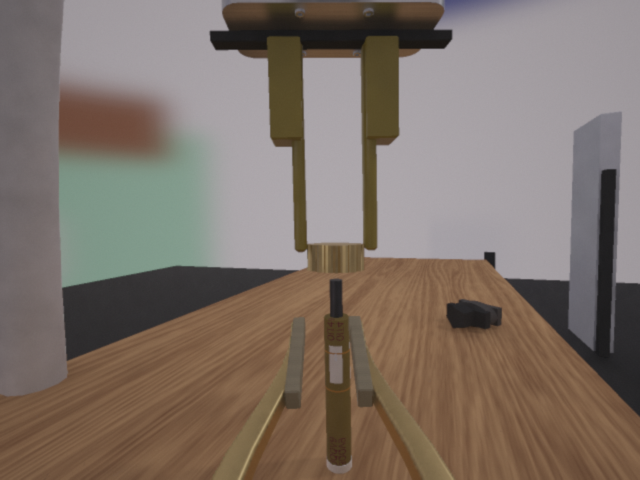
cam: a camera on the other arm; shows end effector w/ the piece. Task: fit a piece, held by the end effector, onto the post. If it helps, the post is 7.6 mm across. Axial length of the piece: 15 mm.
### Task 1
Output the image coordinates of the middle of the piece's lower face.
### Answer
(335, 269)
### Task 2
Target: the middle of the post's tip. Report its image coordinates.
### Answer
(335, 279)
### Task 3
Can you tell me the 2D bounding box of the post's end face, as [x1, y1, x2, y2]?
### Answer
[329, 278, 342, 281]
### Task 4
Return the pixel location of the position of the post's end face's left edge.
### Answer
(329, 279)
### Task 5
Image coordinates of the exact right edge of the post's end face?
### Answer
(342, 279)
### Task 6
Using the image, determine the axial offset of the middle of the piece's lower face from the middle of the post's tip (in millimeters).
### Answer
6.5 mm
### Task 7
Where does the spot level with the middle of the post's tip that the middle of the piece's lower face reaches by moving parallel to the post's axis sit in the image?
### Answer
(335, 280)
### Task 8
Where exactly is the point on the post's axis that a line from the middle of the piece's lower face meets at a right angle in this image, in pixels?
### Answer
(335, 268)
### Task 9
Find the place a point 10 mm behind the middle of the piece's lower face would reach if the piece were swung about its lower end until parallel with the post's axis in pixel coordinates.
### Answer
(335, 252)
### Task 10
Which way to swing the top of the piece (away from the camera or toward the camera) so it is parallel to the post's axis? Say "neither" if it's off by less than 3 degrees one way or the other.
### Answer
neither
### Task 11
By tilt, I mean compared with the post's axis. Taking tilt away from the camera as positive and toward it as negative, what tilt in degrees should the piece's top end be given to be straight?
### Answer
-1.8°
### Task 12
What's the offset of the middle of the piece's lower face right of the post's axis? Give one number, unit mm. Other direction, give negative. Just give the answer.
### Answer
0.0
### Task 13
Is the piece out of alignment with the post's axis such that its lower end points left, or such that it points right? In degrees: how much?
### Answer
Left, 0.9 degrees
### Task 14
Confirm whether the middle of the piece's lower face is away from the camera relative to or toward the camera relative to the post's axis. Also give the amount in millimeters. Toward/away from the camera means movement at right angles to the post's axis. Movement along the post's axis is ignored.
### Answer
Unclear from this view: somewhere between 12.0 mm toward and 2.0 mm away. A closer look or another angle would help.
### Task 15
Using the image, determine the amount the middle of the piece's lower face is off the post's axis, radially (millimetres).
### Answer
1.5 mm
